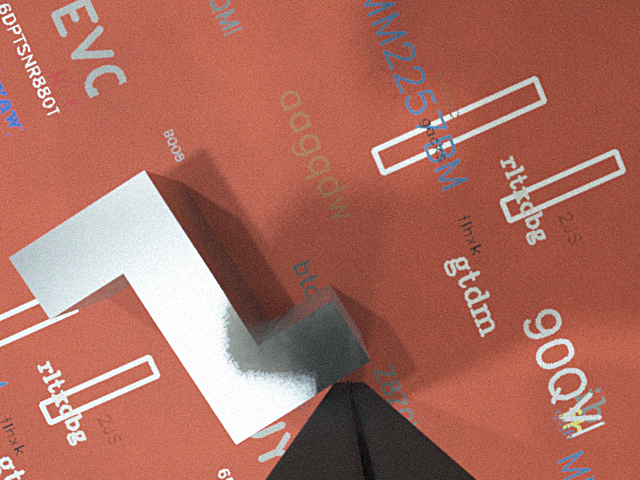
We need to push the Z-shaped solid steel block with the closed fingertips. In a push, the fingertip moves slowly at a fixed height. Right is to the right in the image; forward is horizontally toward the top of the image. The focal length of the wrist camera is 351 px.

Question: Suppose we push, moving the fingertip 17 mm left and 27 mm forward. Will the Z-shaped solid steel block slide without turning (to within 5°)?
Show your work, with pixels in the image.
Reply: The push goes from [349, 405] to [297, 320].
In the image, it goes mostly up.
The center of mass is at [206, 299]. Projected to the push's height, it's at [214, 294].
The push's line passes right of the center of mass.
Pushing up, right of the center of mass, turns it counterclockwise.
Answer: No.
